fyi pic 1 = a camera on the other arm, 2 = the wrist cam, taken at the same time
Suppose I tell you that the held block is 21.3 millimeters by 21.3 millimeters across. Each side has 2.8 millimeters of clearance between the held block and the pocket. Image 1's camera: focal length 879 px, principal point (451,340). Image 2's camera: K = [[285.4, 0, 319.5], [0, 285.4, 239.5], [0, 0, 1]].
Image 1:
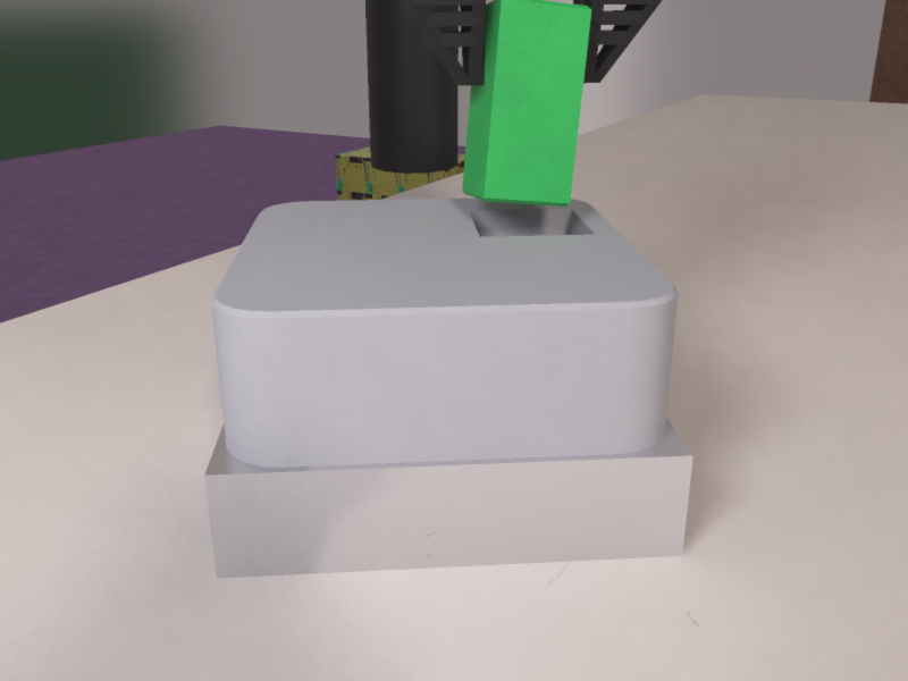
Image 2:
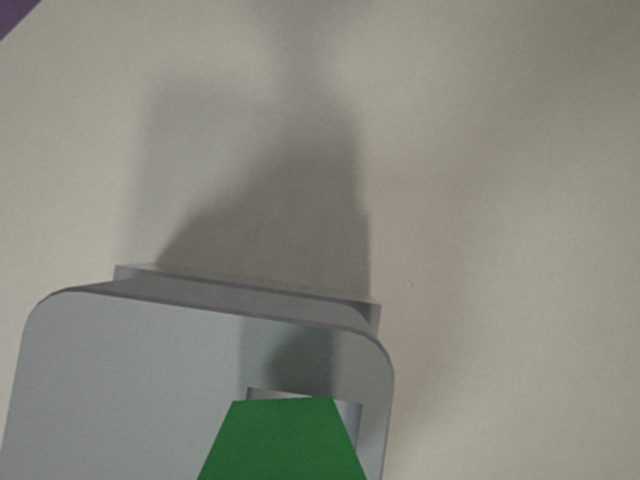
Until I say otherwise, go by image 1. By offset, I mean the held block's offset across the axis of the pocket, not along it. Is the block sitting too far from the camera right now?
Yes
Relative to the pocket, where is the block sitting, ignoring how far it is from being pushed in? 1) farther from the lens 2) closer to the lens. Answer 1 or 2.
1
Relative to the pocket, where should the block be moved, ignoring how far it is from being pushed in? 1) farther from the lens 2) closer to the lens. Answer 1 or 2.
2
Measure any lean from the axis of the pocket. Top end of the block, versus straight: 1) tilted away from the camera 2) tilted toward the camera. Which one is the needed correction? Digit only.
2
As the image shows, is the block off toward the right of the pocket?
No
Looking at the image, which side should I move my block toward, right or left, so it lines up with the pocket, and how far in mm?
Right, 3.7 mm
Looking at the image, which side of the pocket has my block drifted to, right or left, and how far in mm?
Left, 3.7 mm
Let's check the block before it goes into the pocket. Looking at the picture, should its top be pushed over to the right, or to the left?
Left
